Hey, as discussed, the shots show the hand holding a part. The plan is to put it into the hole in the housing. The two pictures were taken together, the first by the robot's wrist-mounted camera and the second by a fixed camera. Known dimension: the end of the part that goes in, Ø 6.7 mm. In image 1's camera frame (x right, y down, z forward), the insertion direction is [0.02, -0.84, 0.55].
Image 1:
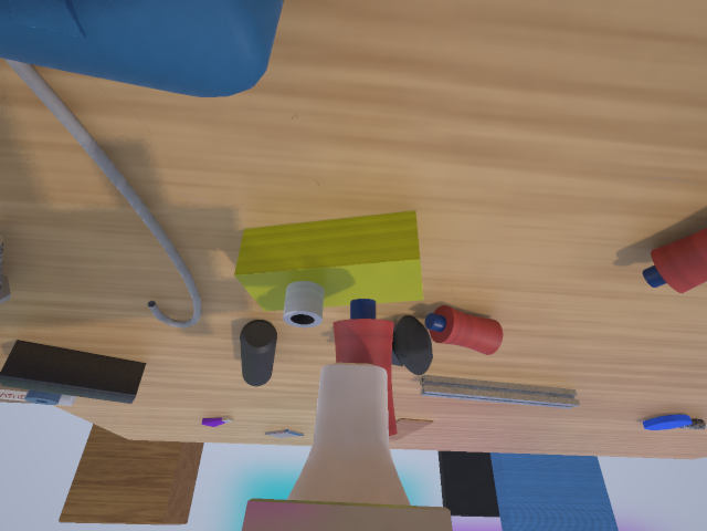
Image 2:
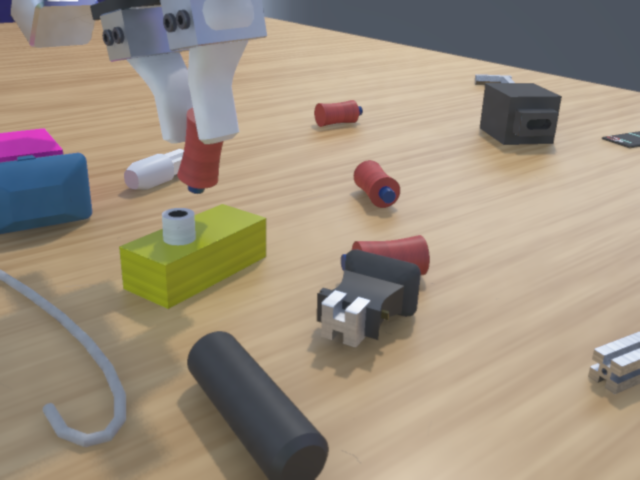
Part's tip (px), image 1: [363, 301]
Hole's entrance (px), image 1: [302, 319]
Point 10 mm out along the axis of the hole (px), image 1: [299, 352]
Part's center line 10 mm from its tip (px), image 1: [363, 339]
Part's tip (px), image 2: [195, 189]
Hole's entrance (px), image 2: [178, 213]
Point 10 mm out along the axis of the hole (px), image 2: [176, 187]
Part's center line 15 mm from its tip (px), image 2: [201, 156]
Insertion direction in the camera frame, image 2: [-0.03, 0.91, 0.42]
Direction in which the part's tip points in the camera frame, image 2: [-0.25, 0.78, 0.57]
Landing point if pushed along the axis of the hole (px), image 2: [196, 192]
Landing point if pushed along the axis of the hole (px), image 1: [363, 297]

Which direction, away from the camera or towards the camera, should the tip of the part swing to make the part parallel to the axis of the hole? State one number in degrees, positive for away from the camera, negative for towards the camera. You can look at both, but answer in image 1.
+17

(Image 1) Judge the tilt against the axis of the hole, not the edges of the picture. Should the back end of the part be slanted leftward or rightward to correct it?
It should be slanted leftward.

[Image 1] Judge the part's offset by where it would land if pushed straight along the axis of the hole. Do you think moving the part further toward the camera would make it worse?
Yes

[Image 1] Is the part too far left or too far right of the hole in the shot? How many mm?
Right, 16 mm

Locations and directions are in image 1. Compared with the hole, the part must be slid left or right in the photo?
Left

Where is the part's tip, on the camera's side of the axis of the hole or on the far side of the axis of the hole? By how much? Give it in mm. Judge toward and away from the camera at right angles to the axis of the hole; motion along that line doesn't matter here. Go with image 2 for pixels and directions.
Far side, 21 mm
